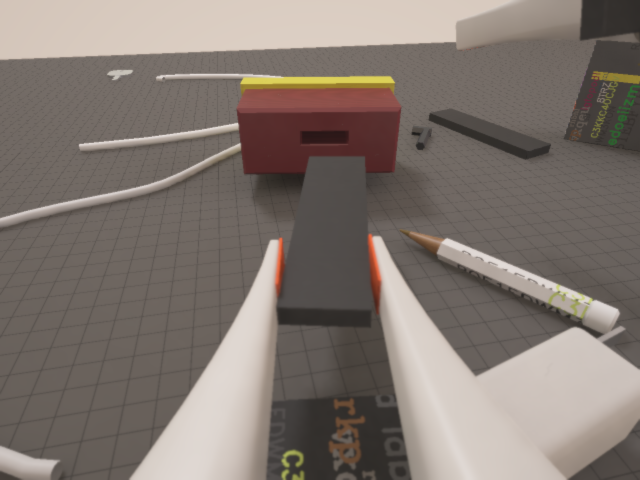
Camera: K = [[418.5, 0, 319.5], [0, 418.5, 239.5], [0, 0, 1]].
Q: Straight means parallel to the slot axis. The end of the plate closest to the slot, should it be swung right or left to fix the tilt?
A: It should be swung left.
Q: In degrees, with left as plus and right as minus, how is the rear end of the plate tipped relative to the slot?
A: +5°
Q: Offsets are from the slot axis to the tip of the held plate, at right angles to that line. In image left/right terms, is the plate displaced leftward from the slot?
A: No
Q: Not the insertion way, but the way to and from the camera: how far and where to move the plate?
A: 4 mm farther from the camera
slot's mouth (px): (324, 138)
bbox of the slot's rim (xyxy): [300, 131, 348, 144]
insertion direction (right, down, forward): [-0.02, -0.56, 0.83]
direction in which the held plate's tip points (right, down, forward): [0.07, -0.57, 0.82]
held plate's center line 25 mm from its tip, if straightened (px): (340, 189)
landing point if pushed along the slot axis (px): (332, 130)
